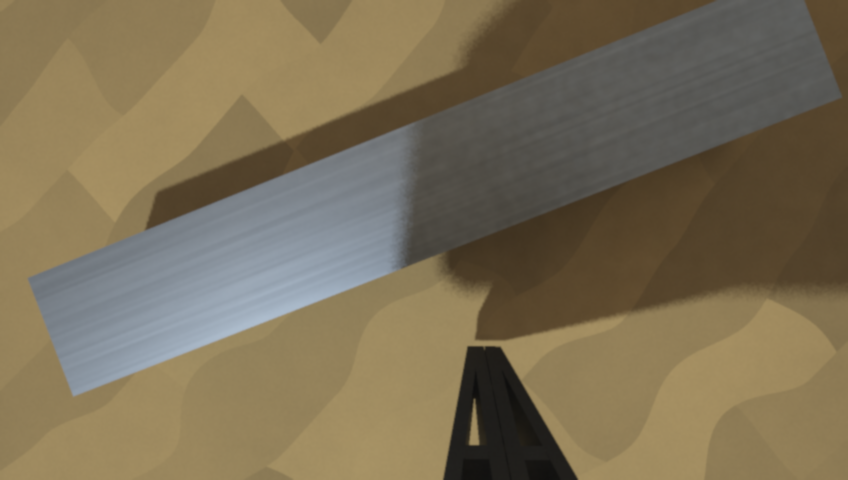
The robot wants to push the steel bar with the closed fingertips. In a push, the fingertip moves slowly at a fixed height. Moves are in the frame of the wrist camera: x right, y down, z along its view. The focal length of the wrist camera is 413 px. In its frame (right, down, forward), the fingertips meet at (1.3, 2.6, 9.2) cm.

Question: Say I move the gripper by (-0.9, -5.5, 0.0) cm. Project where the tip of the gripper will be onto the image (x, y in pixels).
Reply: (441, 107)

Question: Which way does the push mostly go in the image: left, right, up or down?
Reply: up

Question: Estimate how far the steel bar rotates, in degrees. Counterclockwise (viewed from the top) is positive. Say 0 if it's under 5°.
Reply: 23

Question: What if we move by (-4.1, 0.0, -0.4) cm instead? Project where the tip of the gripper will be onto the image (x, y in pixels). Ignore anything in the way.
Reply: (294, 361)

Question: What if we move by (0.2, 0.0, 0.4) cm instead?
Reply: (489, 351)
